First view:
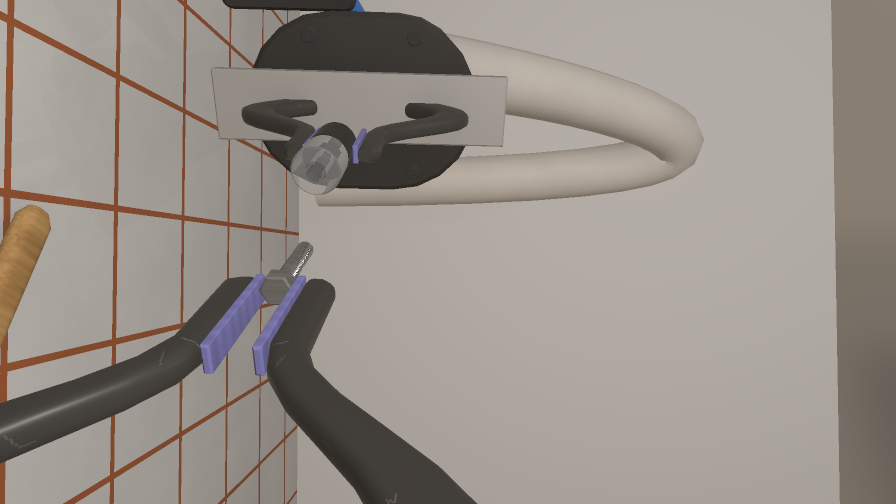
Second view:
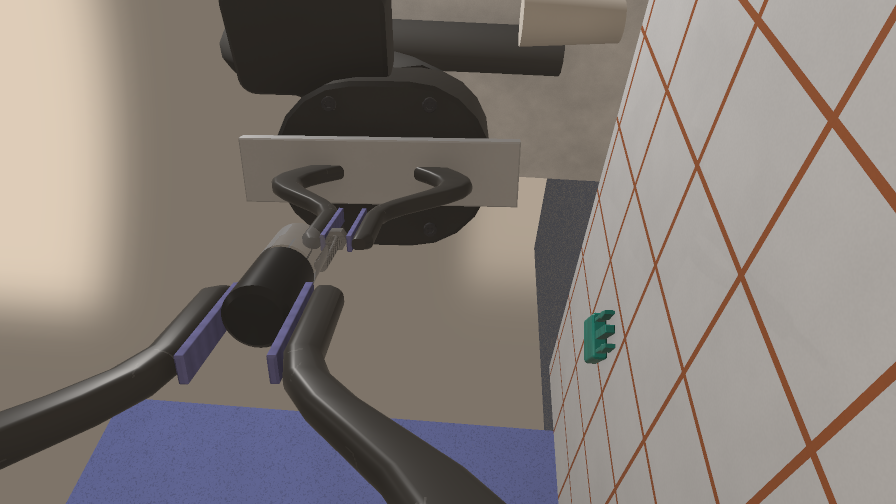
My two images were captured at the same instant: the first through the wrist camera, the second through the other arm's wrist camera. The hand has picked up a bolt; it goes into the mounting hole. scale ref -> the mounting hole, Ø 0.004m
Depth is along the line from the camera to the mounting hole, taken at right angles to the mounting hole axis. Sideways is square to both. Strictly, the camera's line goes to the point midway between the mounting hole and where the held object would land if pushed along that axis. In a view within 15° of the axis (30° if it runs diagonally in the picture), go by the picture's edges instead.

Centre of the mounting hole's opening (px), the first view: [315, 171]
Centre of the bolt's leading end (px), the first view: [305, 248]
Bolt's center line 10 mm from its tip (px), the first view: [289, 272]
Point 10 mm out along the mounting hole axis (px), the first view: [305, 186]
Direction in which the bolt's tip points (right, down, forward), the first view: [0.03, -0.36, 0.93]
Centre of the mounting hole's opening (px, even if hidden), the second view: [301, 247]
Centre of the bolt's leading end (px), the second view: [320, 266]
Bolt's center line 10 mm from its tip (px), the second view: [331, 247]
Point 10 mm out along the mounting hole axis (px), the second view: [313, 228]
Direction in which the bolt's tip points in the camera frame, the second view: [-0.06, 0.38, -0.92]
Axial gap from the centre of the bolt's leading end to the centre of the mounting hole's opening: 14.7 mm
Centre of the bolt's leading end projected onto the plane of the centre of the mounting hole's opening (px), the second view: [304, 297]
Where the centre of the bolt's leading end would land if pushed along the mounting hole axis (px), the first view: [320, 220]

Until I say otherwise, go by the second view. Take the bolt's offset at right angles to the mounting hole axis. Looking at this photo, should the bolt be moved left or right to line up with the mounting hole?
It should be moved left.

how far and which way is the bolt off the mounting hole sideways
4.9 mm right

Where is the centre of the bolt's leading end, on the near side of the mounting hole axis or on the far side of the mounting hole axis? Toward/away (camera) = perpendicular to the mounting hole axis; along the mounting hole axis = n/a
Far side

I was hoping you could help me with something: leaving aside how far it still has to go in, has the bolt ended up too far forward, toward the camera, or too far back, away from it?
back

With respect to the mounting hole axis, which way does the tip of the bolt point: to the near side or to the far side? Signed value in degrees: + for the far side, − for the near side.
+2.4

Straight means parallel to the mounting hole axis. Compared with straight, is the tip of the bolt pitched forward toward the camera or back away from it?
The tip is pitched back away from the camera.

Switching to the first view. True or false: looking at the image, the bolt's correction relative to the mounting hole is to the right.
False

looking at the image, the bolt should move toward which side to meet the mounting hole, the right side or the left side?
the left side
